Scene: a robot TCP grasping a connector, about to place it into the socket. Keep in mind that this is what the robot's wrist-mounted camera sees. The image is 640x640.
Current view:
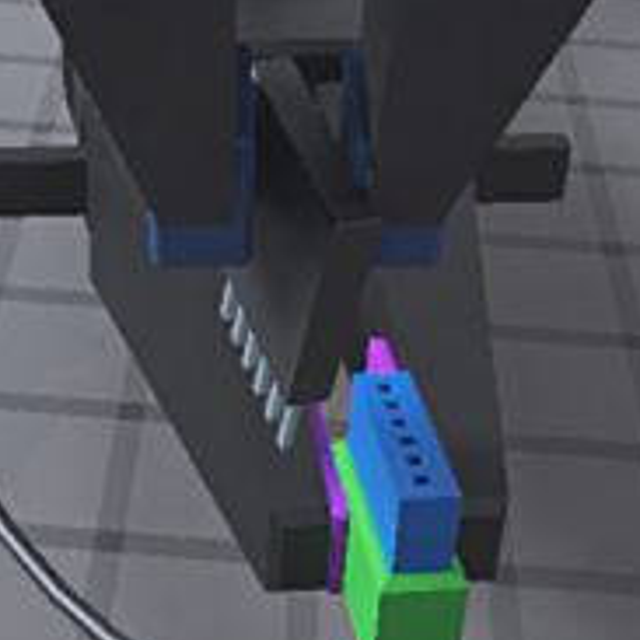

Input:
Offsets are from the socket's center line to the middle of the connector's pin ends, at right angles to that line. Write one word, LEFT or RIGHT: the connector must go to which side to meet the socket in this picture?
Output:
RIGHT

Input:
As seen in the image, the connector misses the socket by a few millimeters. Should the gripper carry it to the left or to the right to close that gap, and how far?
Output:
To the right, 15.9 mm

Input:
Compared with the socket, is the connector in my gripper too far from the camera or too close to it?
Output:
It's too close to the camera.

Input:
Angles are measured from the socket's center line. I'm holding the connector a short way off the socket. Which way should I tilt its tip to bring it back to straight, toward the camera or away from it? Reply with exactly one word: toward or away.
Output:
toward

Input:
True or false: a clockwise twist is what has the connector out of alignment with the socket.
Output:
False

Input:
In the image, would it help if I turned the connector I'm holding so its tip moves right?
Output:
Yes

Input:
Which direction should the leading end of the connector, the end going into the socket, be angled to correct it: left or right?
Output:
right

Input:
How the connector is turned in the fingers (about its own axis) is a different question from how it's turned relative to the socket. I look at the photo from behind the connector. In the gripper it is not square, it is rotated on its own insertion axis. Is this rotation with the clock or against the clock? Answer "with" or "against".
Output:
against

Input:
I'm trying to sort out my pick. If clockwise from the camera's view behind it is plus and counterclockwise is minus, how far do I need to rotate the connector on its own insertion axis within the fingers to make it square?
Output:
19°
